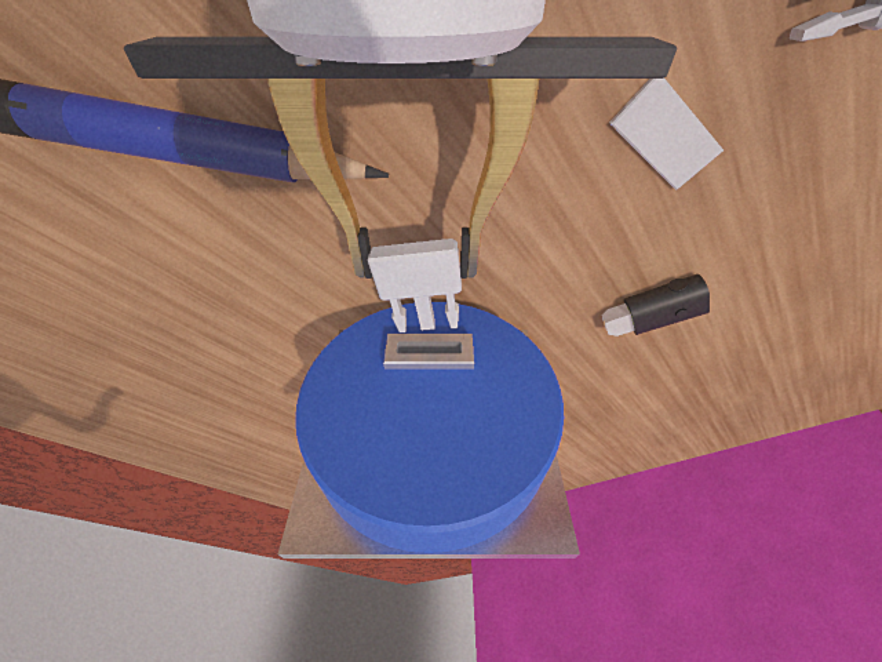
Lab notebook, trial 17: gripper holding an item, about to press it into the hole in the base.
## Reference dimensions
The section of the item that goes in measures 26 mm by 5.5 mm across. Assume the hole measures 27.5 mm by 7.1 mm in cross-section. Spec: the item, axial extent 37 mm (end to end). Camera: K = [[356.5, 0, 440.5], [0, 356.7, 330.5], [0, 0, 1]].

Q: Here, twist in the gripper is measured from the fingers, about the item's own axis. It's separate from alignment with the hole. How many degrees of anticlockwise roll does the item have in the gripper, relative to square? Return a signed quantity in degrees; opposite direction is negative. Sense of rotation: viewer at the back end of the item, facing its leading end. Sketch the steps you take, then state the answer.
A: Across its leading end, its midline runs from (399, 327) to (457, 322)
Square in the fingers, that would run from (399, 327) to (457, 322)
So it's rolled about 0°
Answer: 0

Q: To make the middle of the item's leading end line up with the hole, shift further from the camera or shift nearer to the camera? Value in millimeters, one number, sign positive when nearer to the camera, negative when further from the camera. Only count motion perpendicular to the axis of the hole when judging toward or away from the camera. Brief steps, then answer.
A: Leading end at (428, 325), hole at (429, 347)
Gap along the axis ≈ 10.6 mm
Pushed straight in, it lands at (428, 343)
Its miss has a component of 4.4 px further from the camera
Scale that way ≈ 1.77 px/mm
Offset = 4.4 / 1.77 = 2.5 mm
Answer: 2.5

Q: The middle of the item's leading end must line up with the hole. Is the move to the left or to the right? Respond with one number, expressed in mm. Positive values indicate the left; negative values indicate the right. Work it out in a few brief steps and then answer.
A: Leading end at (428, 325), hole at (429, 347)
Gap along the axis ≈ 10.6 mm
Pushed straight in, it lands at (428, 343)
Its miss has a component of 0.3 px to the left
Scale that way ≈ 2.36 px/mm
Offset = 0.3 / 2.36 = 0.1 mm
Answer: -0.1
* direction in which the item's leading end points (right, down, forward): [0.12, 0.68, 0.72]
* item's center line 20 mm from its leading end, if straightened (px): (426, 286)
